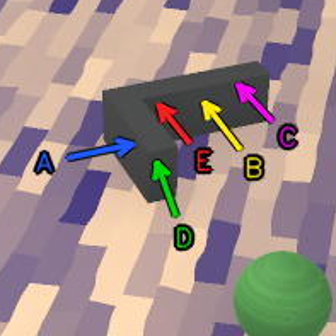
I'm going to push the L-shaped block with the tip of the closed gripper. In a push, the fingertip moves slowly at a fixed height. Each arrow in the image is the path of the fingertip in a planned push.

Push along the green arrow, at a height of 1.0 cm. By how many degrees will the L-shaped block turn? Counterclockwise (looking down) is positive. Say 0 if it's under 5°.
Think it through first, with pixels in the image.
The push goes from (175, 214) to (157, 162).
In the image, it goes mostly up.
The center of mass is at (172, 120). Projected to the push's height, it's at (172, 131).
The push's line passes left of the center of mass.
Pushing up, left of the center of mass, turns it clockwise.
Answer: -9
